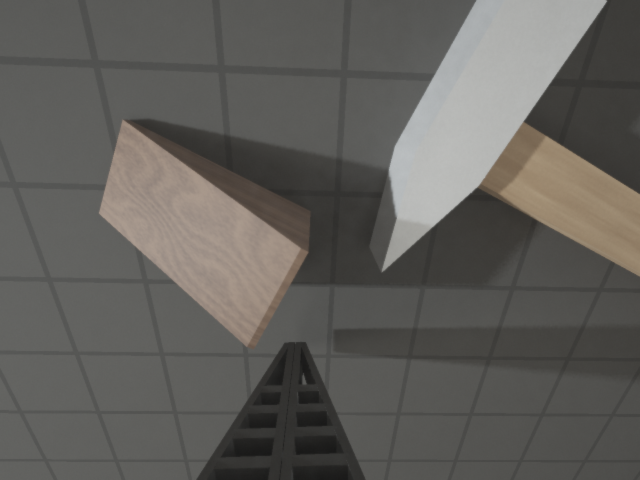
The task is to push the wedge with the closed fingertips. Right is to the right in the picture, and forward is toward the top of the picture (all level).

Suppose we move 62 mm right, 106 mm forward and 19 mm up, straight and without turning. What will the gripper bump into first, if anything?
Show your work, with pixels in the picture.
Path of the gripper's tip: [296, 354] to [584, 10]
Height above the table: 9 mm to 28 mm
After 46 mm, a finger hits the hammer at [382, 272].
Answer: The hammer
